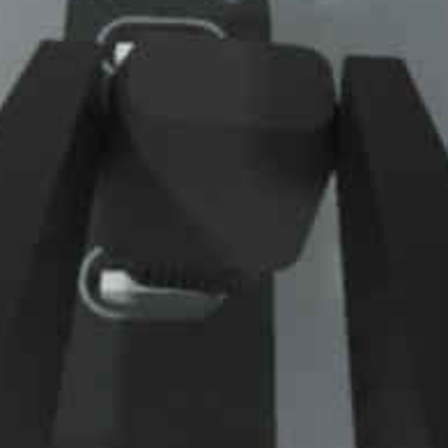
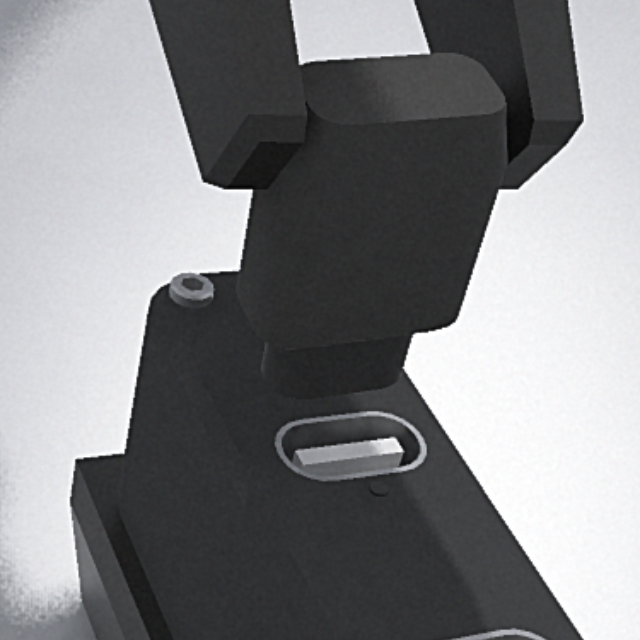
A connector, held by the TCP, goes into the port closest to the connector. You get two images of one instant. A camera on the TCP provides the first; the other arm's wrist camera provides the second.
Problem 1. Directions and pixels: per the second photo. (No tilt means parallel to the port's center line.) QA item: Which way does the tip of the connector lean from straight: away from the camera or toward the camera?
The tip leans 5.6° away from the camera.

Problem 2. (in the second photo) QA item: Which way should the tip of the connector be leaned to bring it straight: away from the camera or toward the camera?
The tip should be leaned 5.6° toward the camera.

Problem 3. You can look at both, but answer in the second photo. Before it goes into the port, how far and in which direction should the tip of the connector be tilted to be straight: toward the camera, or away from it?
5.6° toward the camera

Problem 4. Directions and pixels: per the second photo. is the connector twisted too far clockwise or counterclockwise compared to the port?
clockwise

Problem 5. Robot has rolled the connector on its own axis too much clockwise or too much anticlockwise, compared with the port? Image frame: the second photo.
clockwise

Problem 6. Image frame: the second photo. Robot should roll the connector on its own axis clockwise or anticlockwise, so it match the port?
anticlockwise

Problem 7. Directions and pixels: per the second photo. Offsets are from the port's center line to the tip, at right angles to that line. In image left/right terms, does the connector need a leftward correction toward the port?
No

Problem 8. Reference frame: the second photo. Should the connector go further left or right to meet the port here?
right

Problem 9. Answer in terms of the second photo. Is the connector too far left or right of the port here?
left
